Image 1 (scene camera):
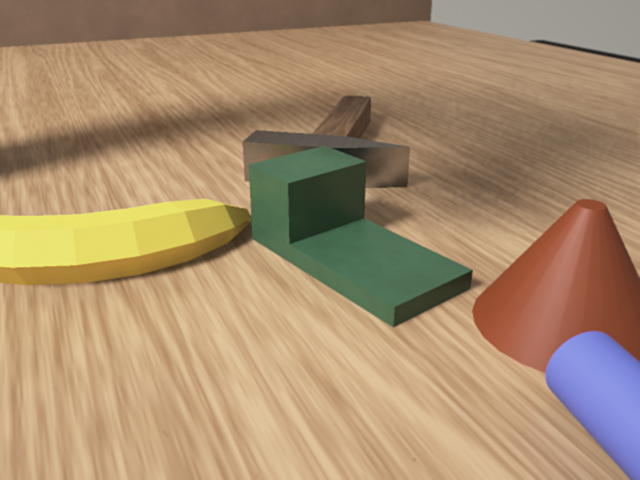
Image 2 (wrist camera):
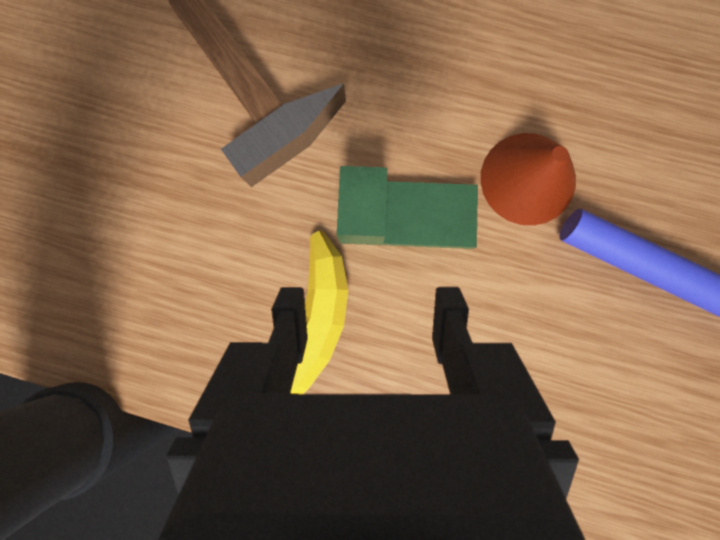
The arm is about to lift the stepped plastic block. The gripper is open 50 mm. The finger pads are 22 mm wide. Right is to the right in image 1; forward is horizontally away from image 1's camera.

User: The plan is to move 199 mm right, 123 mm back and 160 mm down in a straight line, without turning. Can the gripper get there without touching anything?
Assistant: No.
